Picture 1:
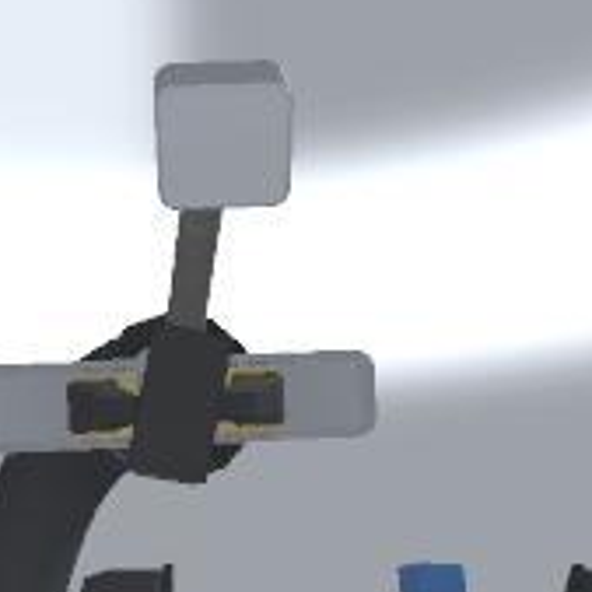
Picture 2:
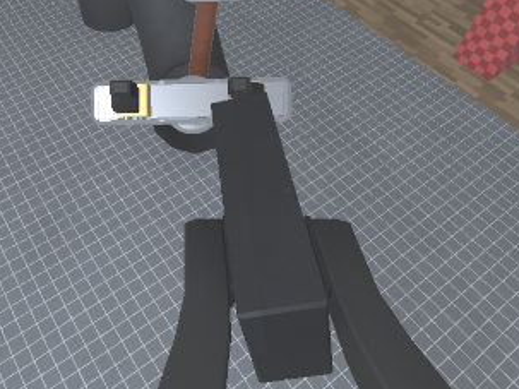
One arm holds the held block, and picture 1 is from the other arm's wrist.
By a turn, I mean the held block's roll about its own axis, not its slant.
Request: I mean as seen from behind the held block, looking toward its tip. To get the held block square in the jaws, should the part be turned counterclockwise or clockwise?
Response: Clockwise

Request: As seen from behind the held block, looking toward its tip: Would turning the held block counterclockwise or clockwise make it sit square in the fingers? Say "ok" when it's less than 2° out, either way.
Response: Clockwise
